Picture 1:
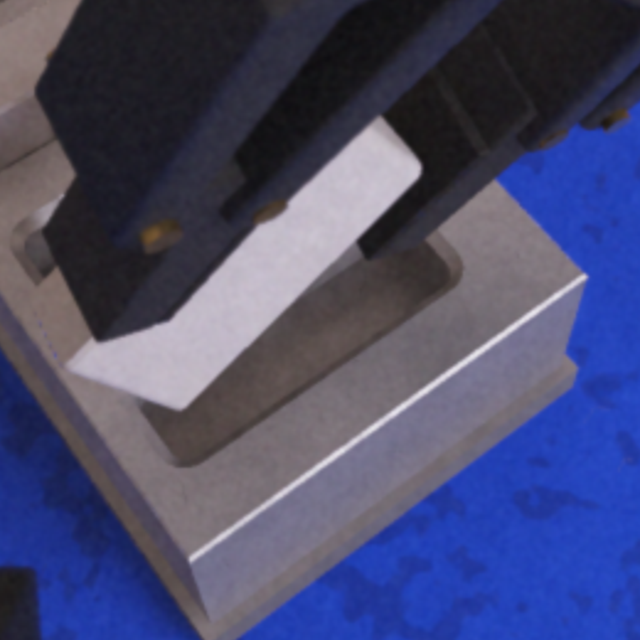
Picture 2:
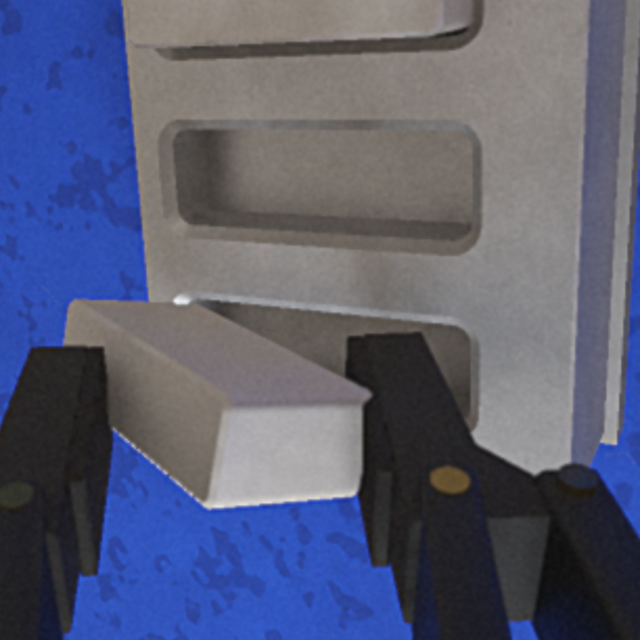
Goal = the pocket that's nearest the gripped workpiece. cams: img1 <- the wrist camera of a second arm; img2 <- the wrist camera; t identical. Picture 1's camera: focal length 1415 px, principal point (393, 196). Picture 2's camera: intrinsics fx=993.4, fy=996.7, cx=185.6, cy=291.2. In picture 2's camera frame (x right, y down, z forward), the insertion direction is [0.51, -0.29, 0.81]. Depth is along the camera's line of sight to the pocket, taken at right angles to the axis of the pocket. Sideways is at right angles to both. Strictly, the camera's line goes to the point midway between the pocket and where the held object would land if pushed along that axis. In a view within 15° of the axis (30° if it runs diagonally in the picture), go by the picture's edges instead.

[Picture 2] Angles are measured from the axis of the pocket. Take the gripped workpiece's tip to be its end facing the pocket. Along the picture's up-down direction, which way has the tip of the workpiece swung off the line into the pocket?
Downward
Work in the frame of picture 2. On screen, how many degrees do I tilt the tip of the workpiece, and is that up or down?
31°, up
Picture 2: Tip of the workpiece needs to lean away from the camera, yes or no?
Yes
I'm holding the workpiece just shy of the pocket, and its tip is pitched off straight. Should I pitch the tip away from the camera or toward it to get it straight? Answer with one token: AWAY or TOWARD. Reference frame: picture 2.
AWAY
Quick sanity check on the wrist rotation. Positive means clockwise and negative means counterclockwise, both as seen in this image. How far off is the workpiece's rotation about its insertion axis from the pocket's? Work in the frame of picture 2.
5°
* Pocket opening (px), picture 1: (292, 322)
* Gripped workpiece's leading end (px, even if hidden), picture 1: (277, 261)
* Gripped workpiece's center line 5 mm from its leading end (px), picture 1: (257, 250)
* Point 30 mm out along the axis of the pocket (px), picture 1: (283, 230)
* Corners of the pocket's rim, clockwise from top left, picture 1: (117, 377), (393, 197), (459, 270), (180, 463)
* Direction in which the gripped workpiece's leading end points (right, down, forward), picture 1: [0.52, 0.35, 0.78]
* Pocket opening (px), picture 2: (314, 361)
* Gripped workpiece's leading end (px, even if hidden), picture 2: (266, 388)
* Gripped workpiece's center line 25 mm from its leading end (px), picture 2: (129, 390)
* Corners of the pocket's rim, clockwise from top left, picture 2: (179, 300), (467, 330), (467, 431), (186, 386)
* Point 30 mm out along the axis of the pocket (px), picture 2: (235, 428)
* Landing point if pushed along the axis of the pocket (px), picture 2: (311, 350)
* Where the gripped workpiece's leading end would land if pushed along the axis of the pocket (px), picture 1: (283, 315)
